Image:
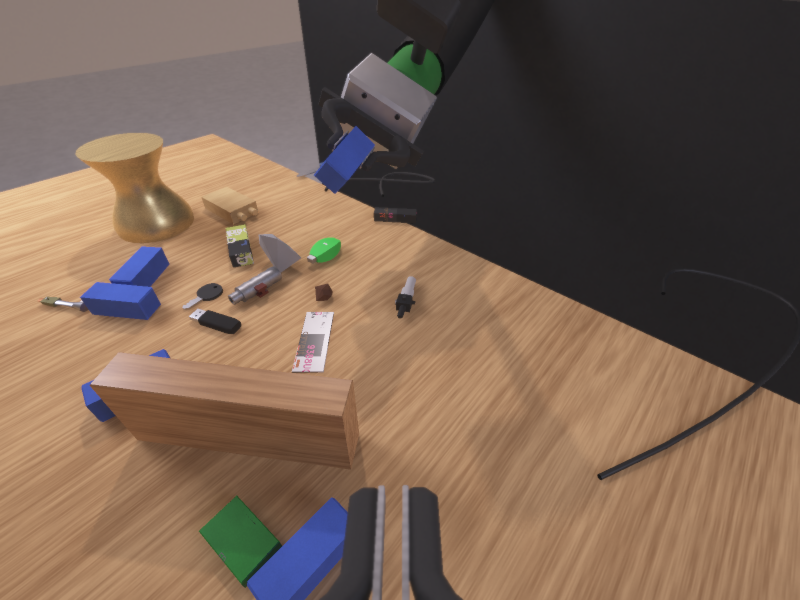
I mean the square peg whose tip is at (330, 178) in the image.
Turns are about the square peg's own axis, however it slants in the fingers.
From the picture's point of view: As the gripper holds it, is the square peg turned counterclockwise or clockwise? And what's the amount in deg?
15° clockwise
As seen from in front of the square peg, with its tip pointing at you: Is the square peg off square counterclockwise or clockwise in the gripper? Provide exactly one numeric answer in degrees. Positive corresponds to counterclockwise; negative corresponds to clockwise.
-15
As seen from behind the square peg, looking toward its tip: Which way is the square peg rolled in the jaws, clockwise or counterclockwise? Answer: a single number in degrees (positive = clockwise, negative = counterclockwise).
-15
